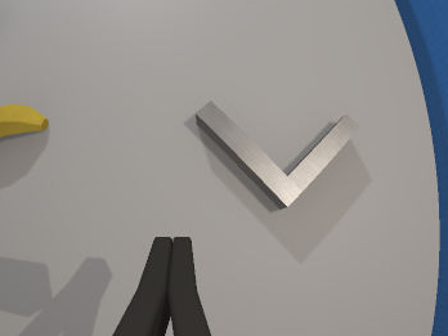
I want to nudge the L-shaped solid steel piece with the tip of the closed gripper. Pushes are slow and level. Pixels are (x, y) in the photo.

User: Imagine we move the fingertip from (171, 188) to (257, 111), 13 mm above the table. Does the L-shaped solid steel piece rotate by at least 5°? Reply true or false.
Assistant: true
